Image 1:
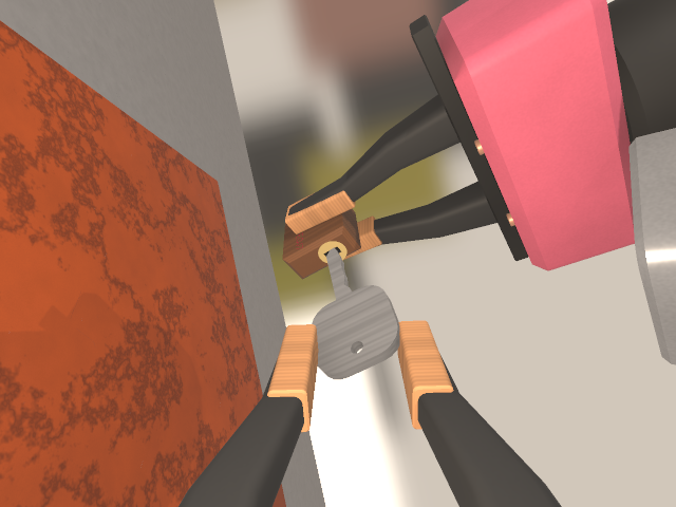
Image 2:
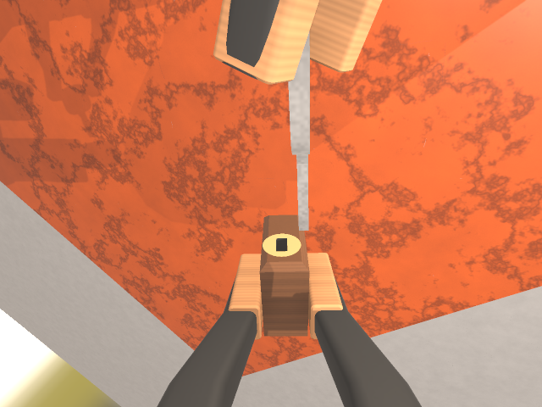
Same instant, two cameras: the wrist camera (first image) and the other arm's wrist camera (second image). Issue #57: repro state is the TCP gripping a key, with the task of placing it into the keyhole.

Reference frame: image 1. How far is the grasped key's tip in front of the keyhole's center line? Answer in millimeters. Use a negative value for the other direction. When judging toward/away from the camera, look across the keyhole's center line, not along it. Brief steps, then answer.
Image 1: tip at [333, 251], keyhole at [332, 252]
Image 2: tip at [303, 228], keyhole at [281, 244]
Let g be the gap along the axis, d the offset away from image 1's camera, and s the offset to the right in image 1
s ≈ 0.5 mm
In image 1 it looks -0.6 mm out along the axis: 0.63 g + 0.78 d = -0.6
In image 2 it looks 6.5 mm across the axis (right is positive): -0.87 d - 0.5 s = 6.5
Solving: g = 8.7 mm, d = -7.8 mm
Final answer: 7.8

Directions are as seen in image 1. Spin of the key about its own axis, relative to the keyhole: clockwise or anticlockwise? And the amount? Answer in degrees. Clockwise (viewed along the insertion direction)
clockwise, 5 deg

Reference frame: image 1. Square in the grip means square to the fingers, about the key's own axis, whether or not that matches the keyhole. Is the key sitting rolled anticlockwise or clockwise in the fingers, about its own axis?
anticlockwise

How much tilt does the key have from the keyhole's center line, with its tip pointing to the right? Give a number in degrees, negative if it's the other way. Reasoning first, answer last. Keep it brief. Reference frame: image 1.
Tip at [333, 251]
50 mm back along its center line: [360, 352]
If it were straight, that would be at [342, 357]
The difference has a component of 18.0 px to the right
At about 3.42 px/mm, that's 18.0 / 3.42 = 5.3 mm
Its rear end leans asin(5.3 / 50) = 6° that way, so its tip points to the left
Final answer: -6

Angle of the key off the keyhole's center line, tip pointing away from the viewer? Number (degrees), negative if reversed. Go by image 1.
1

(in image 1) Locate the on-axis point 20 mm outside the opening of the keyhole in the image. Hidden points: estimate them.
[335, 285]

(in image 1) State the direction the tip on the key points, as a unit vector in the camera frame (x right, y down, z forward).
[-0.16, -0.60, 0.78]

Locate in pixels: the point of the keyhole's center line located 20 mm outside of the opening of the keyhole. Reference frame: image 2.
[280, 187]

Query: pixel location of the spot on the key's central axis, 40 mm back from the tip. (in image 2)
[301, 87]

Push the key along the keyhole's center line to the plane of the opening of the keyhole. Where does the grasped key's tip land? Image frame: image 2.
[303, 252]

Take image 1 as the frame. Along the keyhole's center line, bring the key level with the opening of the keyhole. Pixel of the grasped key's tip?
[332, 237]
